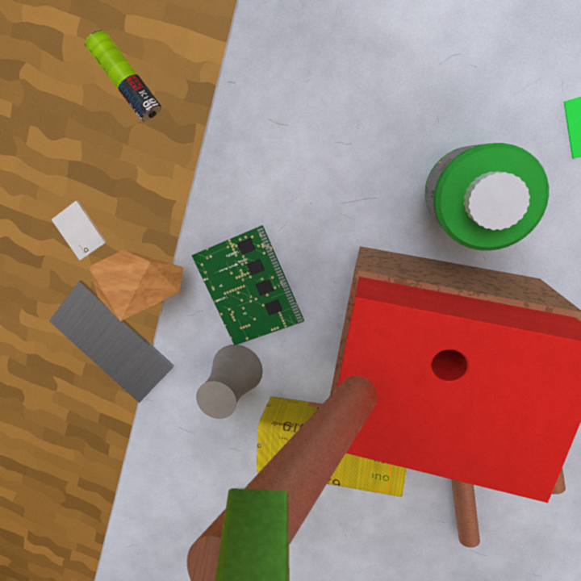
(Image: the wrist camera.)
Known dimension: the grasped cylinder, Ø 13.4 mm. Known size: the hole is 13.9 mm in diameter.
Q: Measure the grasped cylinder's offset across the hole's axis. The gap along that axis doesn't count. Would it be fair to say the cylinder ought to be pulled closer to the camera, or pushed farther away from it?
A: pushed

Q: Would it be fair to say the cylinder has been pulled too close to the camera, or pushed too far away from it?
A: pulled

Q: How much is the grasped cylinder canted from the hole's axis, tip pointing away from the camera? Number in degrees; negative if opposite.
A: 11

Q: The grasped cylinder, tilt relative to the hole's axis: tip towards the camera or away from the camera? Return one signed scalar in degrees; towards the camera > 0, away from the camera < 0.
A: -11

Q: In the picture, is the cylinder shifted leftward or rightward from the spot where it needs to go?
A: It's shifted leftward.

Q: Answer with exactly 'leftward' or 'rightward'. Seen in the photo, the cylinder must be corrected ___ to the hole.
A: rightward

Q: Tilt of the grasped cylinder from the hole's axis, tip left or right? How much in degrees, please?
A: Right, 11°

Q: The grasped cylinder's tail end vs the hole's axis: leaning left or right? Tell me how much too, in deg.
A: Left, 11°
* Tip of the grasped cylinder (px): (358,394)
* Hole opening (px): (449,366)
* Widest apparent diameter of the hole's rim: 36 px
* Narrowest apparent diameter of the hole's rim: 31 px
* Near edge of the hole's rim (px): (448,350)
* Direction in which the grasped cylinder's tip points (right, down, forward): [0.39, -0.12, 0.91]
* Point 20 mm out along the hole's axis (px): (457,390)
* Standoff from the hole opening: 33.1 mm
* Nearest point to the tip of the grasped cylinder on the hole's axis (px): (463,410)
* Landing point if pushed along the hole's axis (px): (362,354)
